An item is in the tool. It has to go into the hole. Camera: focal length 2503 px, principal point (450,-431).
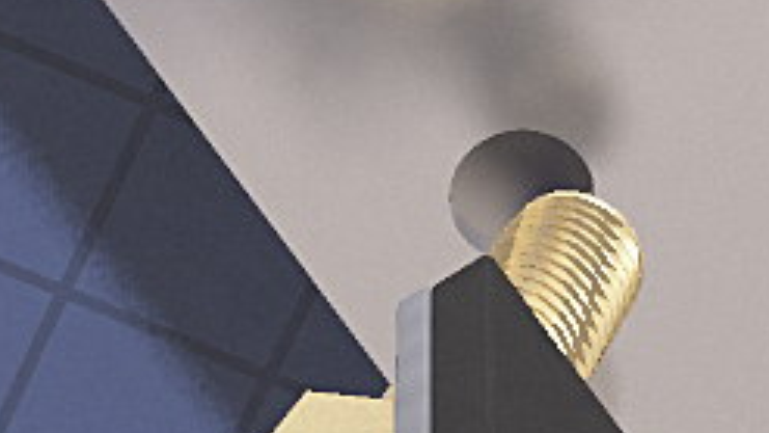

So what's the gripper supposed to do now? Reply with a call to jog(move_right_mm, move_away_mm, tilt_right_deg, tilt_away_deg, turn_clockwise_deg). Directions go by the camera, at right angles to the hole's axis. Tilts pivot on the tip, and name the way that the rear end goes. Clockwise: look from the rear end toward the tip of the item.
jog(-2.7, 0.4, 18, 6, 0)
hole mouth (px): (522,197)
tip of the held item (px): (576,256)
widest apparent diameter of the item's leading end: 143 px
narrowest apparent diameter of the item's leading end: 124 px
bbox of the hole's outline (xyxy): [449, 129, 594, 263]
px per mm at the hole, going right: 17.3
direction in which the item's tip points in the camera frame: [0.31, -0.15, 0.94]
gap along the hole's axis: 8.1 mm
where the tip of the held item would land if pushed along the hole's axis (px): (568,187)
